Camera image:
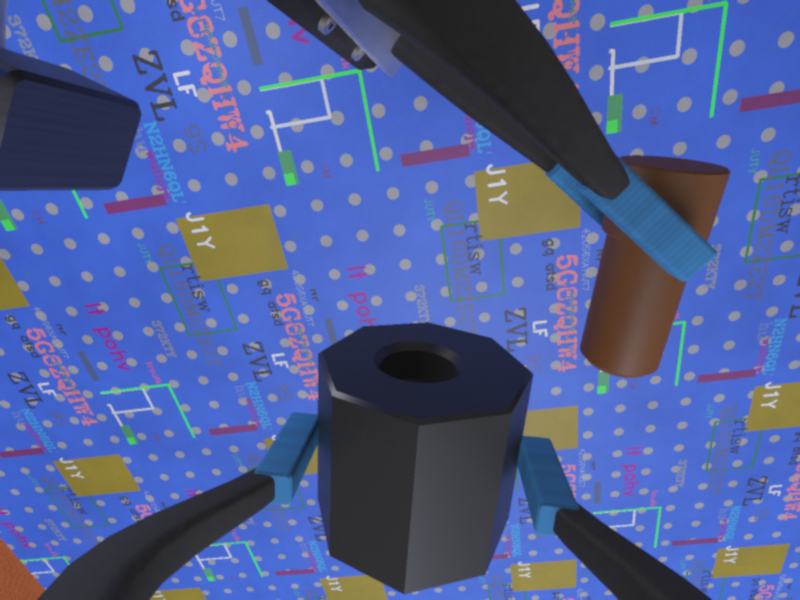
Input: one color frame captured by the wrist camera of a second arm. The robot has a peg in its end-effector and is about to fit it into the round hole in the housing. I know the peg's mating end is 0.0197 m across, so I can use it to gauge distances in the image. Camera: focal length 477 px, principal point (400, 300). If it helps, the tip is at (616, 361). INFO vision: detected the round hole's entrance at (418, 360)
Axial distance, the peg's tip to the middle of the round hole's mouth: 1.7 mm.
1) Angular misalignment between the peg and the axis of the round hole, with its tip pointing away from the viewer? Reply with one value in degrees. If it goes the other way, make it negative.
6
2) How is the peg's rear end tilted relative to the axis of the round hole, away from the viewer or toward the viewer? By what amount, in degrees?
6 degrees toward
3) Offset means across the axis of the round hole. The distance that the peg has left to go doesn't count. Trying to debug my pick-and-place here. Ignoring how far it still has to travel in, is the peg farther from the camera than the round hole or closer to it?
Farther
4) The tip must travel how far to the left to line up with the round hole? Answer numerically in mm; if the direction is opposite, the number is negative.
50.1
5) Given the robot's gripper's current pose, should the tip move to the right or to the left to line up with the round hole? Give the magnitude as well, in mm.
50.1 mm left
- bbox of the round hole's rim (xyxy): [380, 344, 457, 379]
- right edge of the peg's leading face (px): (648, 367)
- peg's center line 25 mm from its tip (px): (640, 275)
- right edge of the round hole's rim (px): (456, 367)
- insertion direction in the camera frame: [-0.06, 0.94, 0.33]
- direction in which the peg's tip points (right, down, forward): [-0.05, 0.90, 0.42]
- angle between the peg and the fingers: 54 degrees
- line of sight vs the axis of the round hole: 64 degrees
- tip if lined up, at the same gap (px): (419, 354)
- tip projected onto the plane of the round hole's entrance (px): (615, 367)
